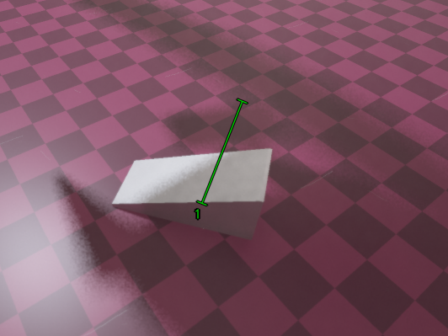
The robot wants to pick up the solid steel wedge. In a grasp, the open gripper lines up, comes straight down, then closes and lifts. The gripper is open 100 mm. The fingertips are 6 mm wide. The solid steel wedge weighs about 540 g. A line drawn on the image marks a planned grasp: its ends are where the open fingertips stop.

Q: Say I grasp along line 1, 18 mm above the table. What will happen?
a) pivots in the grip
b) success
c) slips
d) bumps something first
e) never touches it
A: d
